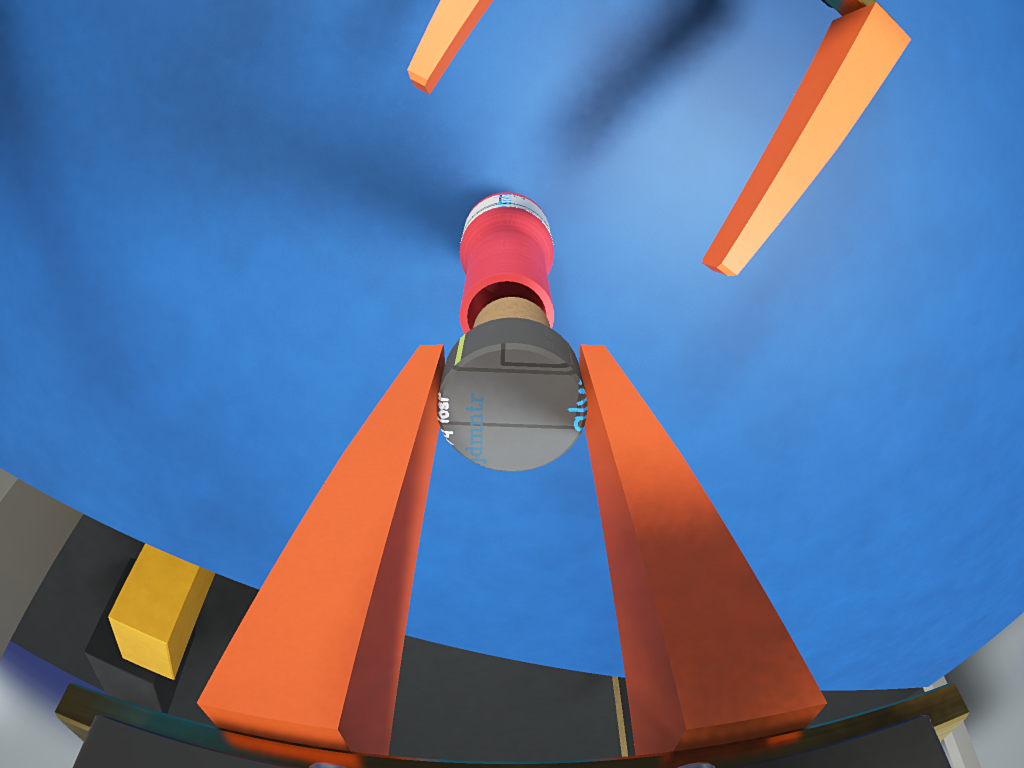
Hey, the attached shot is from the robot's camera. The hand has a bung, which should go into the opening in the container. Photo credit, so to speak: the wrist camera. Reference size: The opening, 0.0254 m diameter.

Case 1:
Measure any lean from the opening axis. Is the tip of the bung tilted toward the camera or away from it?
away

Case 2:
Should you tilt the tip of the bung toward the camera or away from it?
toward

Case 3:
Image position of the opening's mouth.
(506, 317)

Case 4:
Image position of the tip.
(511, 333)

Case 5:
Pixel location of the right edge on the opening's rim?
(546, 317)

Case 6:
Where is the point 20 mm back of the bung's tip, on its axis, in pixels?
(511, 363)

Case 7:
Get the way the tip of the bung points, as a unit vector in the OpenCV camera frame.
[0.00, -0.49, 0.87]

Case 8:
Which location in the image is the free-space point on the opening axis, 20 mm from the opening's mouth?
(506, 349)

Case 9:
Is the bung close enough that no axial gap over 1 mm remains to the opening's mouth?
no

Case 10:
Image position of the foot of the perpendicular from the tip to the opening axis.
(506, 334)

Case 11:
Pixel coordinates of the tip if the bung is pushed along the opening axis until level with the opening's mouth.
(511, 317)

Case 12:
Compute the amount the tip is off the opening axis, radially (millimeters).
2 mm
